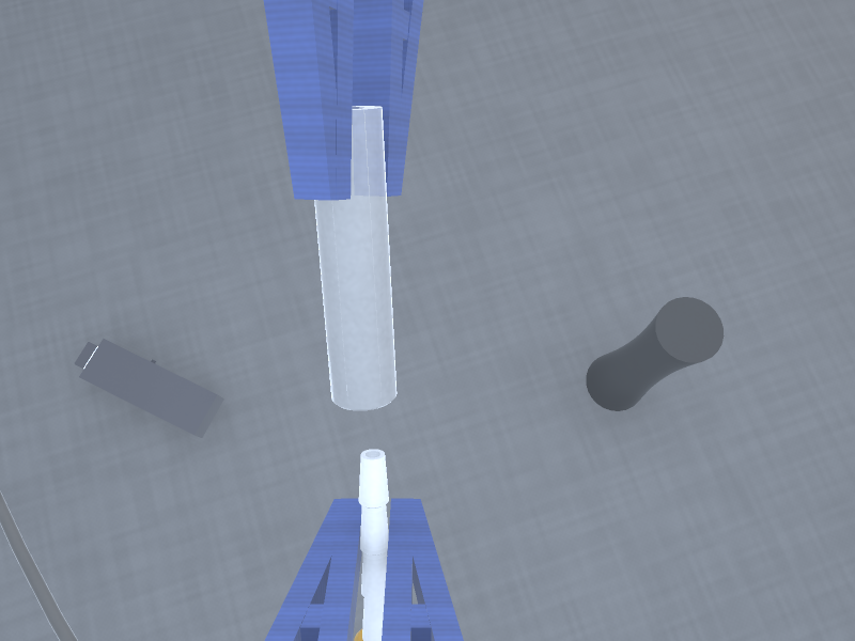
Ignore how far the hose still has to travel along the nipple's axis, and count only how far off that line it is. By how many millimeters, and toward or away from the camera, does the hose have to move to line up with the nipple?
1 mm toward the camera.
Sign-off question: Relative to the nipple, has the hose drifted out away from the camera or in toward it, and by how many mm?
Out away from the camera, 1 mm
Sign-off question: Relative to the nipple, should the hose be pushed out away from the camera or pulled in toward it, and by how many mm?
In toward the camera, 1 mm
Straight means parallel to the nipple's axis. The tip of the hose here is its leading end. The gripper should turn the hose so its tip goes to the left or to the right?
So the tip goes to the left.
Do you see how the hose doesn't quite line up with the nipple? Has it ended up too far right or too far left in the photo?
It's ended up too far left.
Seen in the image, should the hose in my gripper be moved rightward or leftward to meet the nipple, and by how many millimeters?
Rightward, 1 mm
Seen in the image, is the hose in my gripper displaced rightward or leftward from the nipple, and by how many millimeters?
Leftward, 1 mm
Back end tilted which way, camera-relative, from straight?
Toward the camera.
